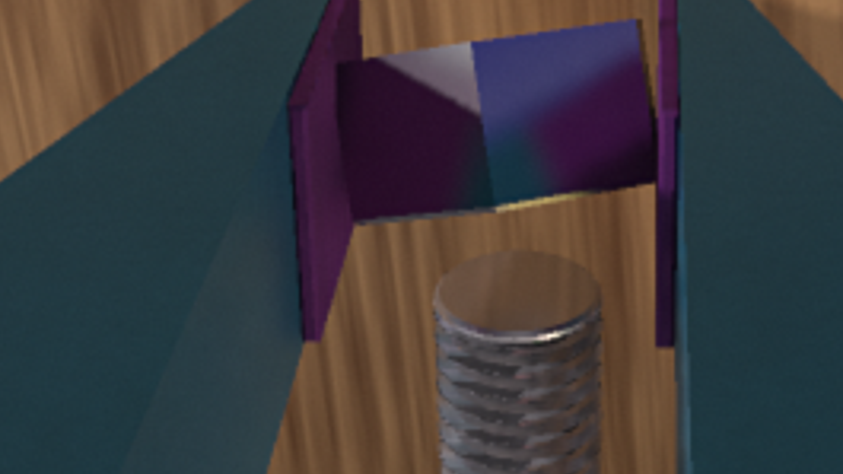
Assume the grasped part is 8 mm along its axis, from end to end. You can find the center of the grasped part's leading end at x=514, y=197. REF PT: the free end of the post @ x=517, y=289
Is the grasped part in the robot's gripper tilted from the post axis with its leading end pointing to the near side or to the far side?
Near side
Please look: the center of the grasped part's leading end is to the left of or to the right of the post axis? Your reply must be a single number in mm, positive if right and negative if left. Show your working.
Leading end at x=514, y=197, post at x=517, y=289
Gap along the axis ≈ 8.3 mm
Pushed straight on, it lands at x=516, y=329
Its miss has a component of 2.3 px left
Scale that way ≈ 17.74 px/mm
Offset = 2.3 / 17.74 = 0.1 mm
Final answer: -0.1
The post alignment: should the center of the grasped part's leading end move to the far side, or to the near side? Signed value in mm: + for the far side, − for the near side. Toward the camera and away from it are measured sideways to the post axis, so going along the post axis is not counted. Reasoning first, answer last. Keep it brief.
Leading end at x=514, y=197, post at x=517, y=289
Gap along the axis ≈ 8.3 mm
Pushed straight on, it lands at x=516, y=329
Its miss has a component of 40.6 px to the near side
Scale that way ≈ 9.27 px/mm
Offset = 40.6 / 9.27 = 4.4 mm
Final answer: 4.4
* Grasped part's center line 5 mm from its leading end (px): x=500, y=105
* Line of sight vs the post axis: 59°
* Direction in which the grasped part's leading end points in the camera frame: [0.15, 0.99, 0.03]
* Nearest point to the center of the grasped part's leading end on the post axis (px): x=515, y=160
